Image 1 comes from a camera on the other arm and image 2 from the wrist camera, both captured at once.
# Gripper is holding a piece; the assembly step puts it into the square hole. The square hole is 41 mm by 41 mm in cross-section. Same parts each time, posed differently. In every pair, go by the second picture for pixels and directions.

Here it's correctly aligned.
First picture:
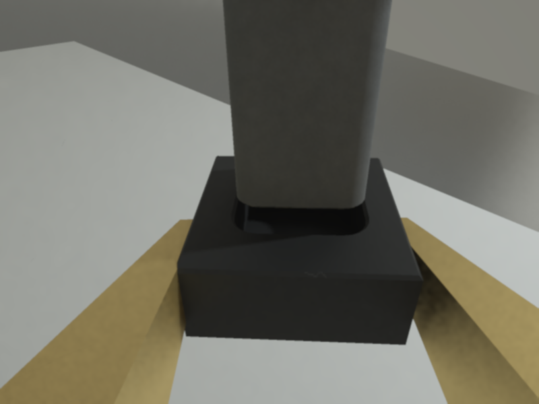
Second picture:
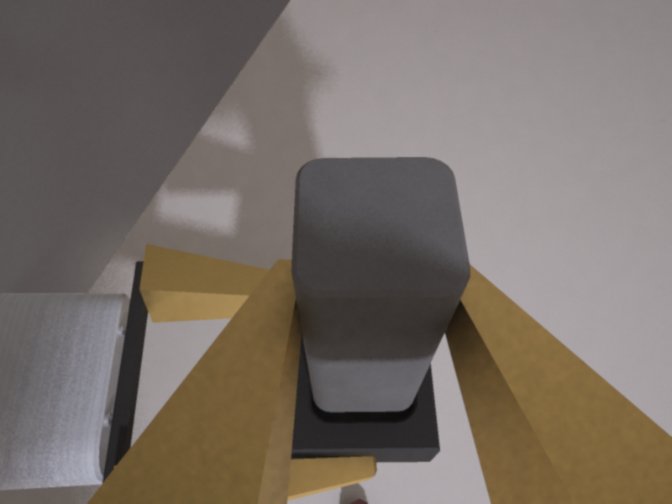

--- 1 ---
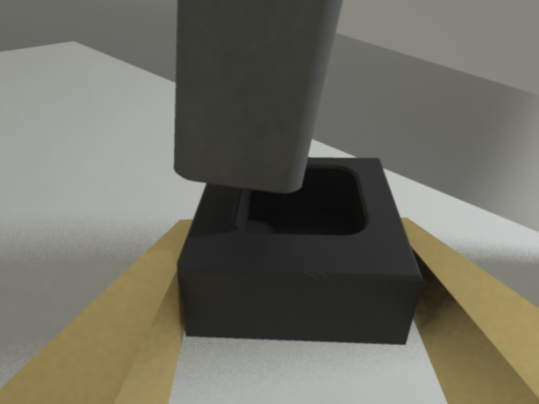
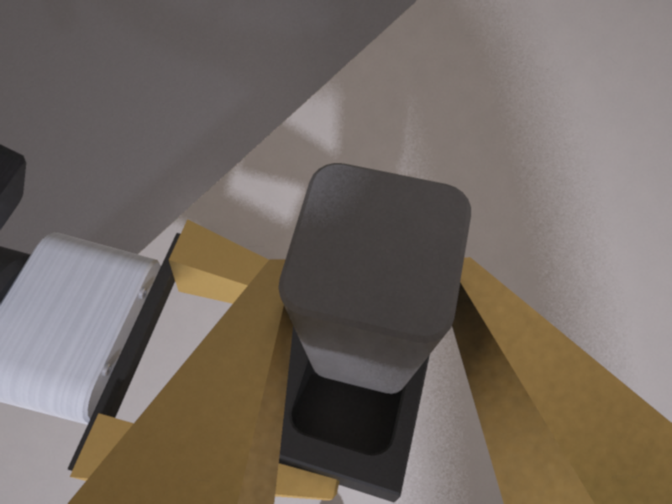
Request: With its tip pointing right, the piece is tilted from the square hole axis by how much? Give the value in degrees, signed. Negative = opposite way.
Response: 0

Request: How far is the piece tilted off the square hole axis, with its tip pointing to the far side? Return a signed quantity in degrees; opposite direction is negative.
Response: +9

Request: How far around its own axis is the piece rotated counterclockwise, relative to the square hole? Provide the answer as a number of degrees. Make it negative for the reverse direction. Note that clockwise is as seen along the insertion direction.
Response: +2
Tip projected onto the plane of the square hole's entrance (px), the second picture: [364, 349]

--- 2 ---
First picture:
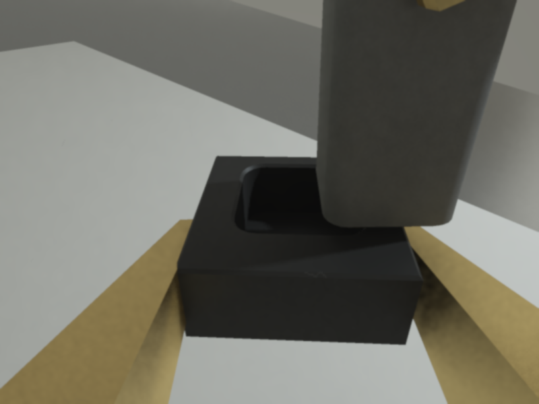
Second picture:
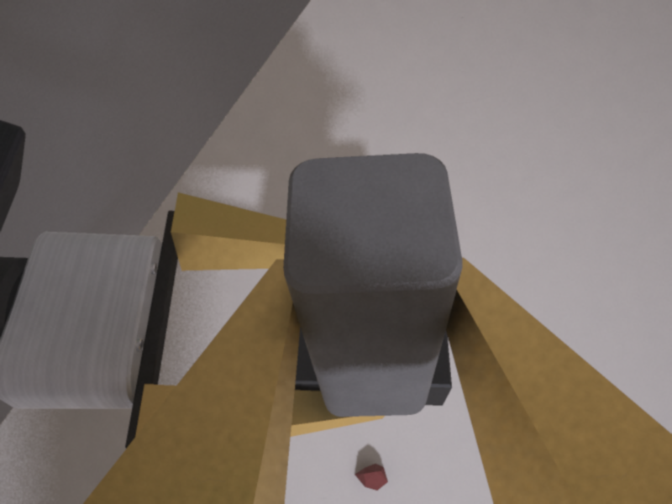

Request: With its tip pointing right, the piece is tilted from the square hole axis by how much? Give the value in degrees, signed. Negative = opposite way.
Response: +2

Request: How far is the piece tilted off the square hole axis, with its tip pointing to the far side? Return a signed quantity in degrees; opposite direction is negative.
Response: -1

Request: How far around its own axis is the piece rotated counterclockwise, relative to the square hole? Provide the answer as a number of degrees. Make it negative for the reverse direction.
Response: +2
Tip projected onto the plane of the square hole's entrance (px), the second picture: [373, 369]

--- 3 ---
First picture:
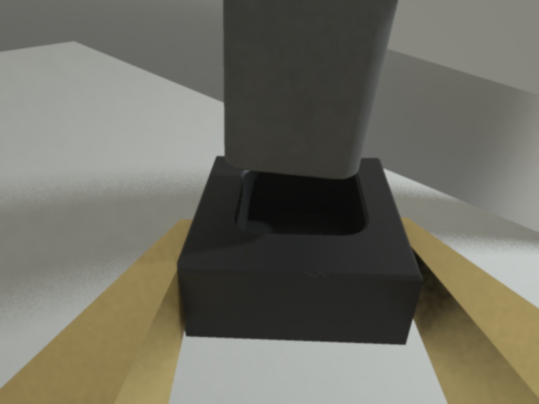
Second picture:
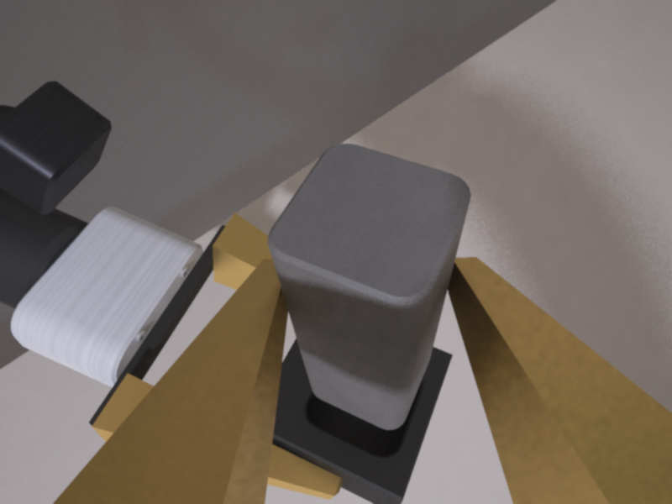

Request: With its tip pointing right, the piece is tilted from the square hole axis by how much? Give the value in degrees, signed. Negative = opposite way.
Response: +5

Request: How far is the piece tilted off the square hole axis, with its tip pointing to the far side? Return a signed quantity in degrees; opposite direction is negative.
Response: +4

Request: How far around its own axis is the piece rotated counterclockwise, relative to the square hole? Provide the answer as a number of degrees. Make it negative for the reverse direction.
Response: -2
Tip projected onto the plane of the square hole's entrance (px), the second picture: [367, 388]
